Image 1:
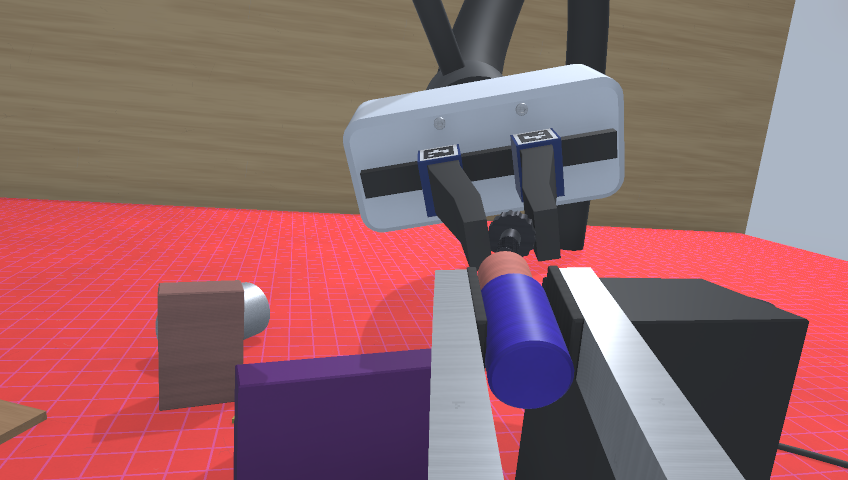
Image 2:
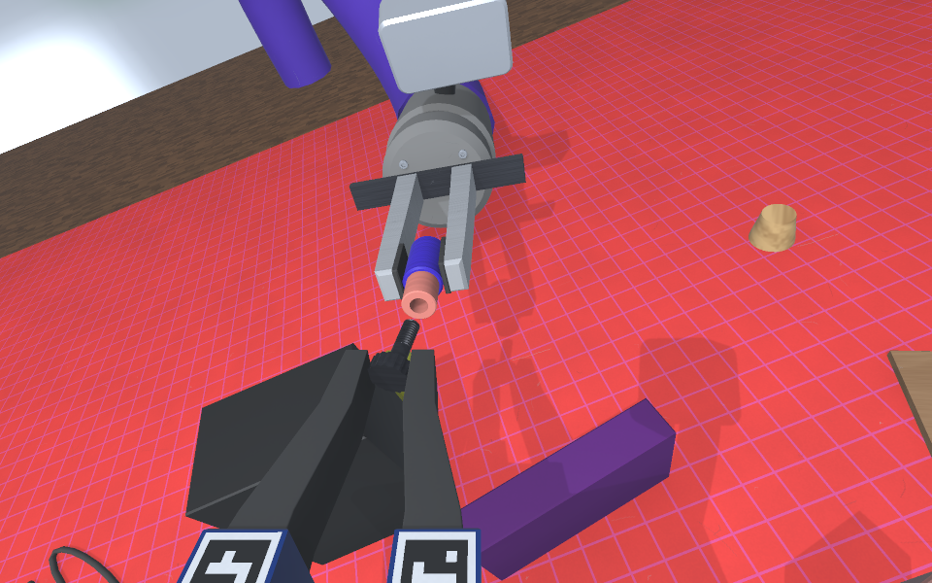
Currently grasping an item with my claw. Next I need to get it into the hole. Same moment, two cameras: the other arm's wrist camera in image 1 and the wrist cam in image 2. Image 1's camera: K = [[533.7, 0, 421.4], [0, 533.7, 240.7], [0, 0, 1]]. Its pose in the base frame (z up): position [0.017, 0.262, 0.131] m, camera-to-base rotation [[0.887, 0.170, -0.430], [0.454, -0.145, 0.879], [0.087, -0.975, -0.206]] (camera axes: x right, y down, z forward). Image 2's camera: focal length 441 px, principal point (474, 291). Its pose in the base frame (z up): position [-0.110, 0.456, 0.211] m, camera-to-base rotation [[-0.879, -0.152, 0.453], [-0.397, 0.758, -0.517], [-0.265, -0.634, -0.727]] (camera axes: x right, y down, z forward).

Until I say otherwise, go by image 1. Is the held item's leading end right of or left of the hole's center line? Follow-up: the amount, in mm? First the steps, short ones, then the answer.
Tip at (504, 258), hole at (503, 273)
Gap along the axis ≈ 9.4 mm
Pushed straight in, it lands at (509, 275)
Its miss has a component of 5.5 px right
Scale that way ≈ 4.07 px/mm
Offset = 5.5 / 4.07 = 1.4 mm
Final answer: Right, 1.4 mm
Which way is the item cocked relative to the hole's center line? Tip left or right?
Left
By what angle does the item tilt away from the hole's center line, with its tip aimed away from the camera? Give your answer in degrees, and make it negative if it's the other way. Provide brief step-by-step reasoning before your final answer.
Tip at (504, 258)
20 mm back along its center line: (511, 235)
If it were straight, that would be at (495, 227)
The difference has a component of 11.3 px away from the camera
At about 3.02 px/mm, that's 11.3 / 3.02 = 3.7 mm
Its tail end leans asin(3.7 / 20) = 11° that way, so its tip points towards the camera
Final answer: -11
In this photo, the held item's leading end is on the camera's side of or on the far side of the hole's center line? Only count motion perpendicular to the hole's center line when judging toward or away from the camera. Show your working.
Image 1: tip at (504, 258), hole at (503, 273)
Image 2: tip at (411, 324), hole at (418, 305)
Let g be the gap along the axis, d the offset away from image 1's camera, and s the offset to the right in image 1
s ≈ 1.4 mm
In image 1 it looks 3.8 mm out along the axis: 0.5 g - 0.87 d + 0.01 s = 3.8
In image 2 it looks 6.7 mm out along the axis: 0.61 g + 0.79 d + 0.08 s = 6.7
Solving: g = 9.4 mm, d = 1.1 mm
Final answer: Far side
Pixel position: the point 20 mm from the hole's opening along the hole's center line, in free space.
(494, 238)
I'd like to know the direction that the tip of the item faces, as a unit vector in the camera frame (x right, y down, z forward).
[-0.24, 0.30, -0.92]
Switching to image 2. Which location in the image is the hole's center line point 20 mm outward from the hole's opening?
(412, 343)
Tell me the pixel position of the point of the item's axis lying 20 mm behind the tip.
(391, 371)
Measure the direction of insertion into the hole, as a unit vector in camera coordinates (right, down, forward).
[0.01, -0.57, 0.82]
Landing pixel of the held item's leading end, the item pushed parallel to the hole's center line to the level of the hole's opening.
(415, 307)
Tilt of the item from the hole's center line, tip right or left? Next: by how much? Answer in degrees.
Right, 10°
